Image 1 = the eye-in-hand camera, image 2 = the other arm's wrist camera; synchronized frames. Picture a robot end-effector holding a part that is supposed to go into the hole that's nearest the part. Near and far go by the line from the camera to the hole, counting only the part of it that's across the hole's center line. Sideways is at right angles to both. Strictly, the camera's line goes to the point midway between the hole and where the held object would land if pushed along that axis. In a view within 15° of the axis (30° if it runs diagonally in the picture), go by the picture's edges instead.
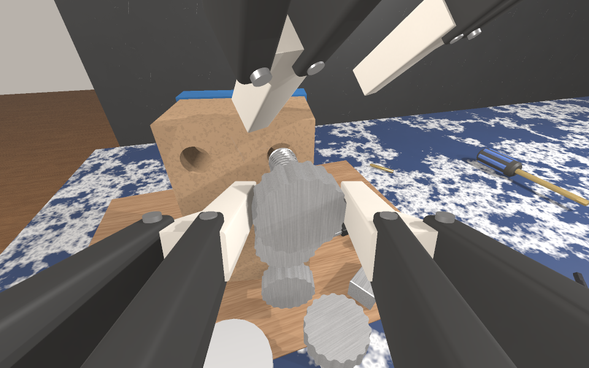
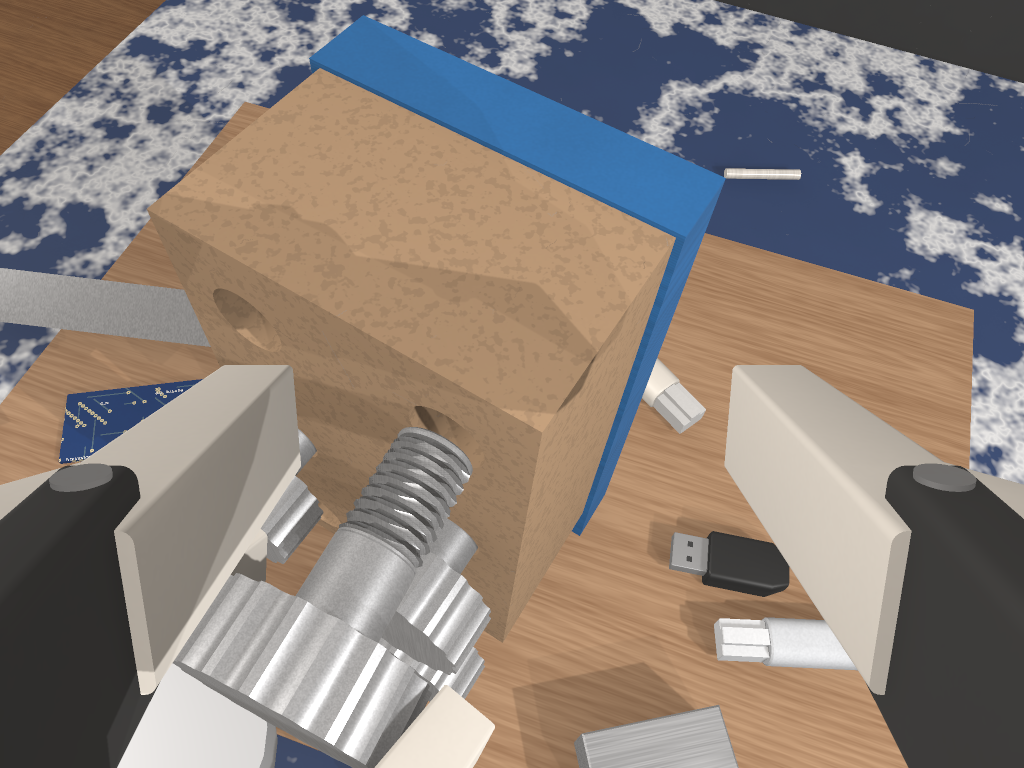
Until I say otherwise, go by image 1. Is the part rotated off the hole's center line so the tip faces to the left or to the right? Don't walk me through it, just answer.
left
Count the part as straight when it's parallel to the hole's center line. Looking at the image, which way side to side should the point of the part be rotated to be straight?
Right
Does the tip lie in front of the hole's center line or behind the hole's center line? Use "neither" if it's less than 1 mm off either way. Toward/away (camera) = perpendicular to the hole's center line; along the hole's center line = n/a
neither
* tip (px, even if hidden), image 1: (282, 159)
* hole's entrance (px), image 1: (281, 156)
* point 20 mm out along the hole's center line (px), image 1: (283, 174)
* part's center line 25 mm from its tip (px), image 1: (290, 183)
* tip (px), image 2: (436, 451)
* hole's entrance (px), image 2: (446, 437)
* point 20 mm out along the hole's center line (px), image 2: (381, 522)
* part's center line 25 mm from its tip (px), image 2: (366, 569)
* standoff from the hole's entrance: 3.1 mm
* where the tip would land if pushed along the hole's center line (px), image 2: (446, 438)
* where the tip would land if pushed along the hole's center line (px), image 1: (281, 157)
